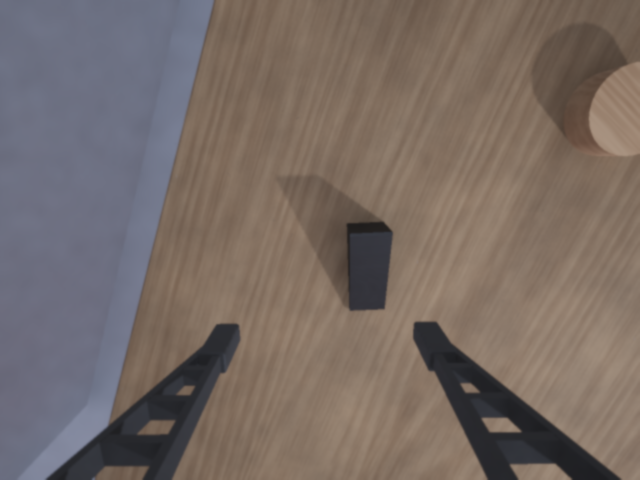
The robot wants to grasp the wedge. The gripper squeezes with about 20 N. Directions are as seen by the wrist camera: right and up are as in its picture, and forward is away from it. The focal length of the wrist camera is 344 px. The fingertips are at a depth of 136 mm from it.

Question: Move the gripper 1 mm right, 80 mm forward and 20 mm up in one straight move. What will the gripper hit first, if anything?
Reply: Nothing
